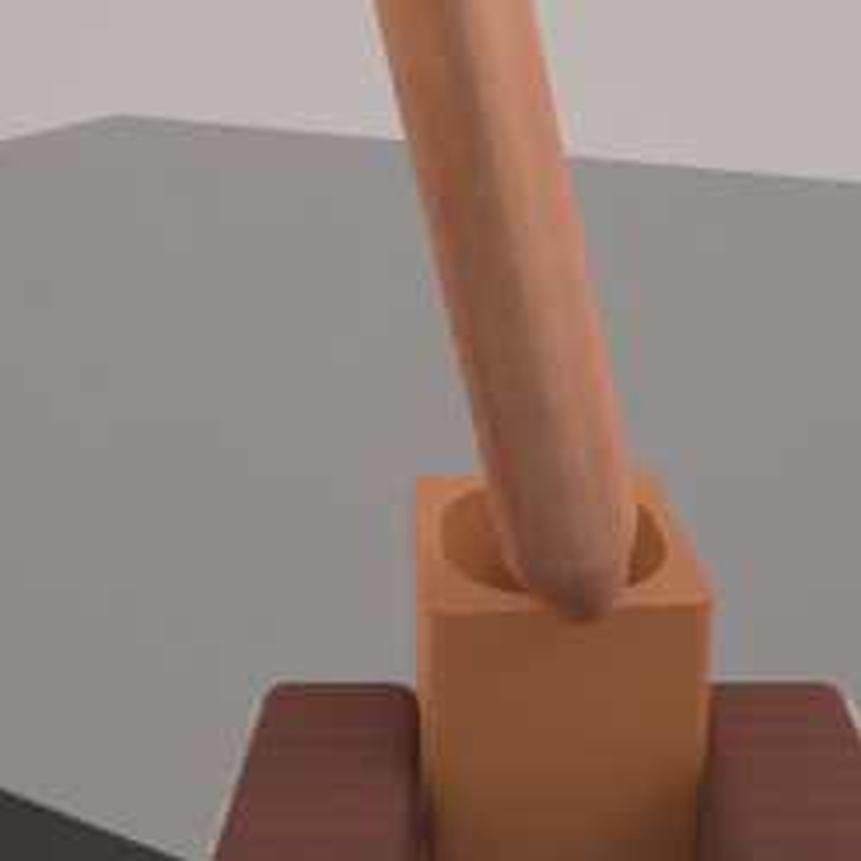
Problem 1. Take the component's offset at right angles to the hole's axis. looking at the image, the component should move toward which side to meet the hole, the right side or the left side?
the left side
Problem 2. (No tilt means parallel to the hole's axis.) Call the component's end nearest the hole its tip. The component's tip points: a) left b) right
b
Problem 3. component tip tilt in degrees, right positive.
13
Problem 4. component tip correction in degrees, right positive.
-13
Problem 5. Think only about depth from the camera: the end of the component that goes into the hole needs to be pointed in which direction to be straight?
Away from the camera
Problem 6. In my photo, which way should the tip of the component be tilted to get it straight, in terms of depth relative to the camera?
Away from the camera
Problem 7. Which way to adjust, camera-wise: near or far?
Far.
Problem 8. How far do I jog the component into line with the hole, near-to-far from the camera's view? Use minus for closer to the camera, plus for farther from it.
+10.0 mm
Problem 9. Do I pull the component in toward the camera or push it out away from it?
Push it out away from the camera, 10.0 mm.
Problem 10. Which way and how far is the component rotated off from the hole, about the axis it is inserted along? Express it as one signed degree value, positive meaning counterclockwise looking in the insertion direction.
-15°
